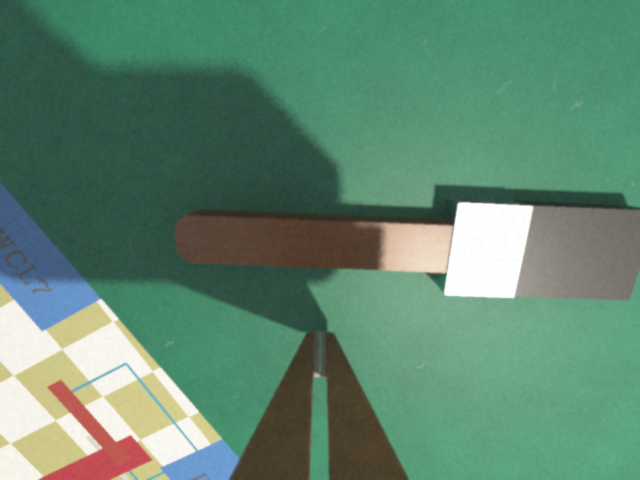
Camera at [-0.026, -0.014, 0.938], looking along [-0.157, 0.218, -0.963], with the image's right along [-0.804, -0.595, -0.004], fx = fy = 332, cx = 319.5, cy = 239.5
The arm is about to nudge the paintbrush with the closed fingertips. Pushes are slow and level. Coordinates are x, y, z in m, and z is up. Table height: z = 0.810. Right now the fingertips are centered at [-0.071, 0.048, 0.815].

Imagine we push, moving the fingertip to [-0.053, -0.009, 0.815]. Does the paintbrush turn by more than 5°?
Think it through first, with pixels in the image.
The push goes from [320, 337] to [373, 203].
In the image, it goes mostly up.
The center of mass is at [437, 245].
The push's line passes left of the center of mass.
Pushing up, left of the center of mass, turns it clockwise.
Answer: Yes
